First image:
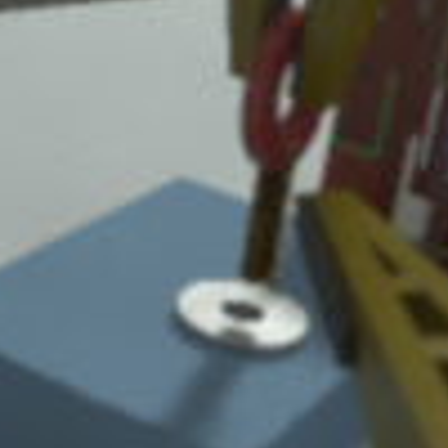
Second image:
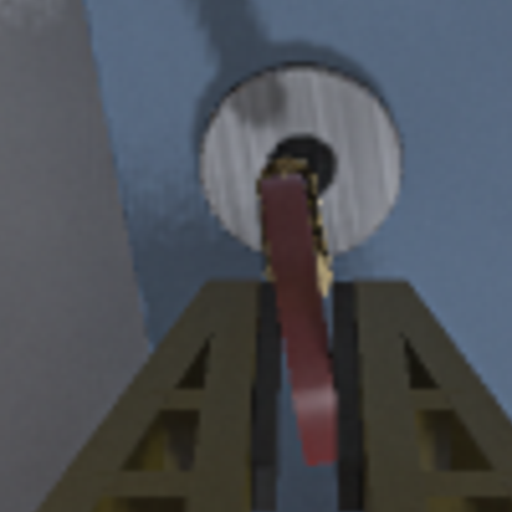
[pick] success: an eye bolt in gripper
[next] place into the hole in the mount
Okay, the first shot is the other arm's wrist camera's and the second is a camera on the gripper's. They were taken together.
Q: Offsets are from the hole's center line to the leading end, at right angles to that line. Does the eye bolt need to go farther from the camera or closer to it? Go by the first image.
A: Farther from the camera, by 1.1 mm.

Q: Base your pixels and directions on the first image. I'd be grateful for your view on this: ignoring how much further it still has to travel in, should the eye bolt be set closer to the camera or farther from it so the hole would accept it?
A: farther

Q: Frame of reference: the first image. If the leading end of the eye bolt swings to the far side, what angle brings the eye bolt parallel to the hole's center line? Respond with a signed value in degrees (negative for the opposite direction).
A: +4.9

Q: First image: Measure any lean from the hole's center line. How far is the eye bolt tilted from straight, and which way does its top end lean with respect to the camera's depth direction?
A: 4.9 degrees, top end away from the camera

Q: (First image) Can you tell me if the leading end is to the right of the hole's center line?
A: Yes

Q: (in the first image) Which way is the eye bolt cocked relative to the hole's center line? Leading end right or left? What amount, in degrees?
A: Right, 1.2 degrees
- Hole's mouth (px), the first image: (242, 311)
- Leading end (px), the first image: (256, 280)
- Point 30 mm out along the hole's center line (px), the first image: (277, 130)
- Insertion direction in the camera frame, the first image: [-0.13, 0.93, 0.35]
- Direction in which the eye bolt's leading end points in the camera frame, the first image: [-0.13, 0.95, 0.27]
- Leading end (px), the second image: (285, 183)
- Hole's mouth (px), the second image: (301, 167)
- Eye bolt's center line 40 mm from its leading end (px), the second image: (312, 372)
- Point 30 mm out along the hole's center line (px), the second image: (300, 275)
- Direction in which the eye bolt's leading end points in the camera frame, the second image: [-0.06, -0.39, 0.92]
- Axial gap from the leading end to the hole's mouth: 6.0 mm
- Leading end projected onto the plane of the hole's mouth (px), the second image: (286, 164)
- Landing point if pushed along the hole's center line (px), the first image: (249, 315)

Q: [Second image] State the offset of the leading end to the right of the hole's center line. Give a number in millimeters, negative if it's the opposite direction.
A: -1.5

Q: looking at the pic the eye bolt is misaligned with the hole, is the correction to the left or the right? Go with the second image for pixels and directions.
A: to the right
